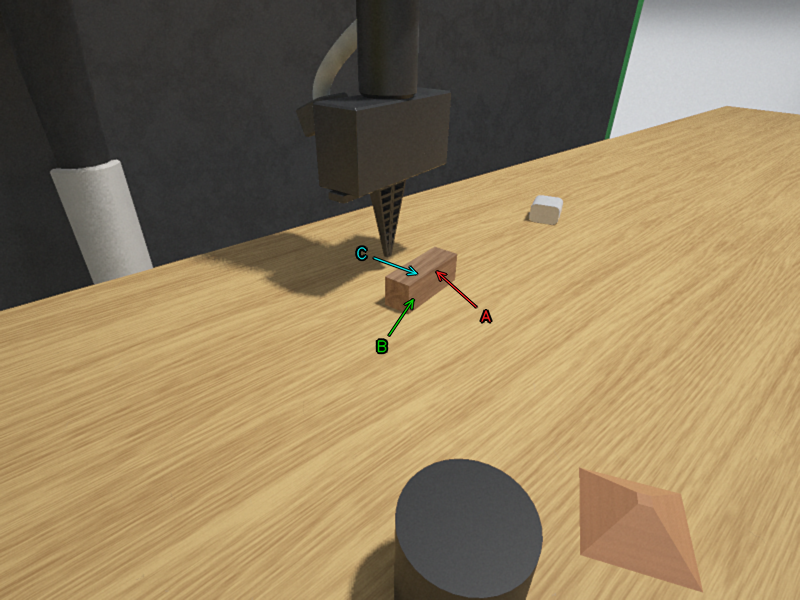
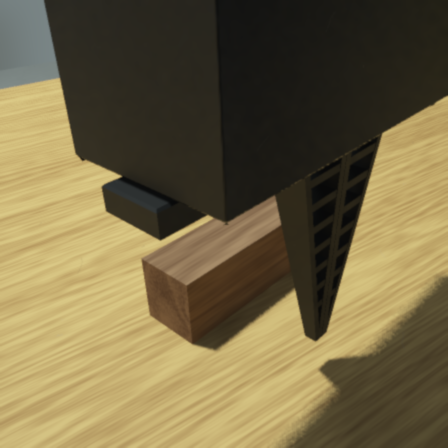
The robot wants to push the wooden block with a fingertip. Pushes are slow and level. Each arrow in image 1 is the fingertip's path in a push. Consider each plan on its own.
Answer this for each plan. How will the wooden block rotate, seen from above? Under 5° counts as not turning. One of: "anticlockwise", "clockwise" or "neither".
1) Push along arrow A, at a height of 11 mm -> anticlockwise
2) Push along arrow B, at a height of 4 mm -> neither
